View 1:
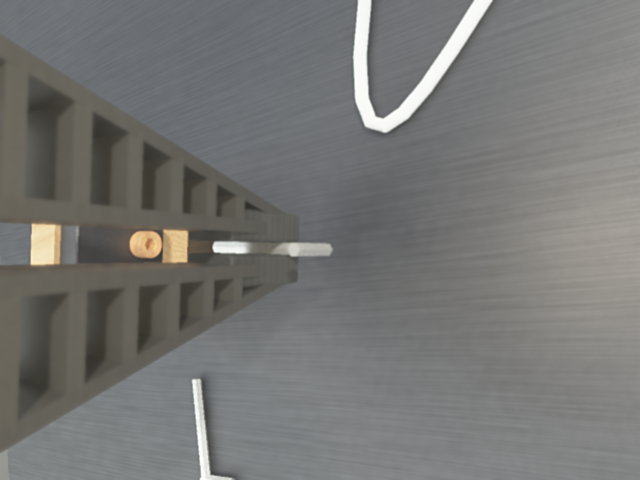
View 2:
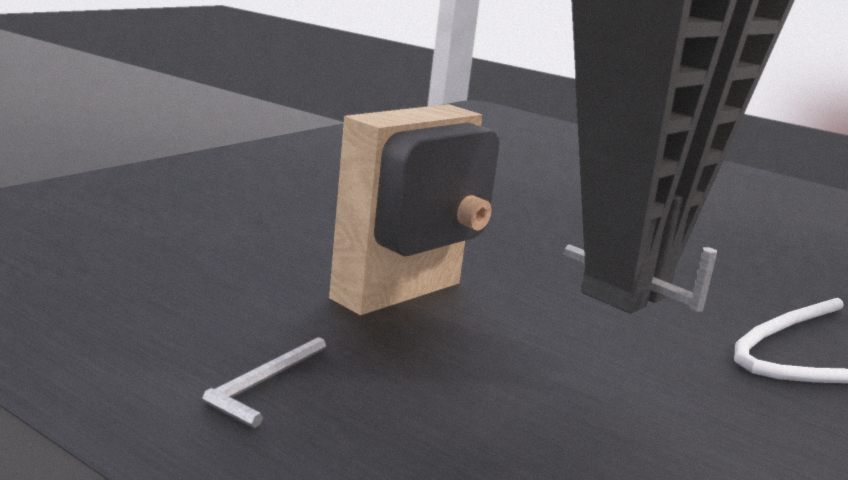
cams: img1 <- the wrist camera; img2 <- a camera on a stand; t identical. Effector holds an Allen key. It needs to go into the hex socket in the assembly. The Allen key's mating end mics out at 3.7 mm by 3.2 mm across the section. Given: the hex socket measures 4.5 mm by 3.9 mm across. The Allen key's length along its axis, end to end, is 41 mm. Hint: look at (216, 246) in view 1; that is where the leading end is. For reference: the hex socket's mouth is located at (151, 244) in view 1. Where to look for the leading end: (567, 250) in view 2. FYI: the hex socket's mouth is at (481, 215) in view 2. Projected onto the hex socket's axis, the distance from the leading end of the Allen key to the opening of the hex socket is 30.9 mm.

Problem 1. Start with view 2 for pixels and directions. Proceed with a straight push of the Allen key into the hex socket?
Yes. It's lined up and straight, so push it straight in.
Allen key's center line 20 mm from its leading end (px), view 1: (267, 248)
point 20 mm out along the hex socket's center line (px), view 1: (191, 246)
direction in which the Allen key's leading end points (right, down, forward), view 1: [-0.84, -0.01, 0.55]
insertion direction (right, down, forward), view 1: [-0.83, -0.02, 0.55]
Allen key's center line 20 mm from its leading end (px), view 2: (630, 275)
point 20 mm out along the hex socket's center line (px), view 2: (535, 237)
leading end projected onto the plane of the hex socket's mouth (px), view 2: (481, 215)
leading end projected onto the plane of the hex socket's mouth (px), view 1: (151, 244)
